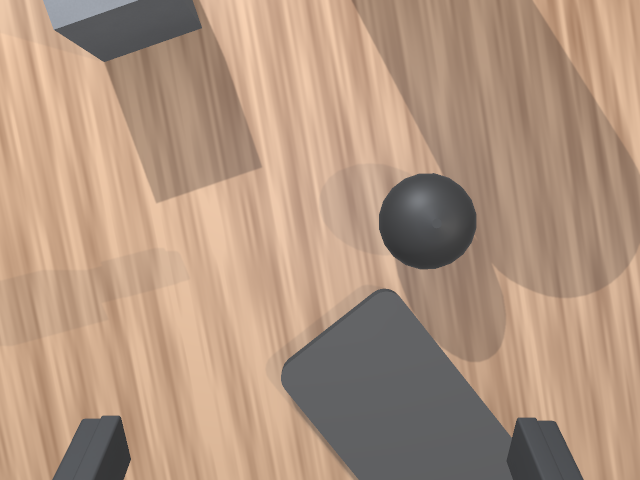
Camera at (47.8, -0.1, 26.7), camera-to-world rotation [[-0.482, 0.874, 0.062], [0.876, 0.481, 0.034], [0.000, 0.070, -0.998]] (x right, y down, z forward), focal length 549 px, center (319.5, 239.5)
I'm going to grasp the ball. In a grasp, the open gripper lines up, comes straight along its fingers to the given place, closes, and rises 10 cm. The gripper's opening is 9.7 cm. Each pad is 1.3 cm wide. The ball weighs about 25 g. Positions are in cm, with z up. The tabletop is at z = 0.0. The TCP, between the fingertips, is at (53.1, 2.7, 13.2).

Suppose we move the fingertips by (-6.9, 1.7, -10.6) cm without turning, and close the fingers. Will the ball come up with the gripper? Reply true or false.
true

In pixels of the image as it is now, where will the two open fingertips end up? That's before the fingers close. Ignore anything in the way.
(318, 217) and (539, 218)

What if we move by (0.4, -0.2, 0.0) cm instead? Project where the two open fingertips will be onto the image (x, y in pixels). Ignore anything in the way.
(112, 448) and (496, 450)

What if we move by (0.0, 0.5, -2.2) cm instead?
(167, 412) and (498, 413)
